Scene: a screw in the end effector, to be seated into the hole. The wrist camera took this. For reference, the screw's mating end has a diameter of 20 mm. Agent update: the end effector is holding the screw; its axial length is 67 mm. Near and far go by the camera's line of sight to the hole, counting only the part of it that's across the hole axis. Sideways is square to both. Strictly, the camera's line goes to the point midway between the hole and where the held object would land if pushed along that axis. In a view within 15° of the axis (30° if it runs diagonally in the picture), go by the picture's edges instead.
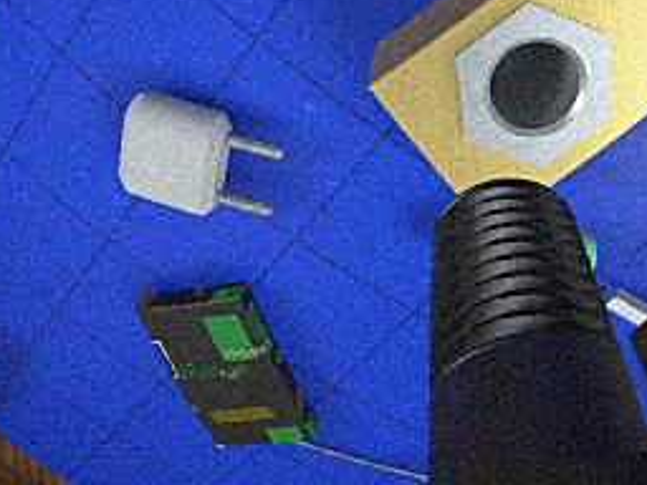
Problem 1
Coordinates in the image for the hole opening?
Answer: (536,88)
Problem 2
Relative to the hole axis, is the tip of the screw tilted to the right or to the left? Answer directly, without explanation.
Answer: right
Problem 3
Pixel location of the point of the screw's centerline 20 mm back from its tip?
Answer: (520,331)
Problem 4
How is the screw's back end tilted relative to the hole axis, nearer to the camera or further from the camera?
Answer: further
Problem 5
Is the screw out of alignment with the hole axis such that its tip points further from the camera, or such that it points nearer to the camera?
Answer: nearer
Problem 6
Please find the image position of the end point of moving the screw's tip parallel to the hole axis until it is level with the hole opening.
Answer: (466,105)
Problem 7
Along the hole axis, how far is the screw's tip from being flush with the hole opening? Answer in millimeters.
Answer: 57 mm
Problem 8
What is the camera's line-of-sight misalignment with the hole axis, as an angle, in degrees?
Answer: 21
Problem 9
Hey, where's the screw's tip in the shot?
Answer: (504,235)
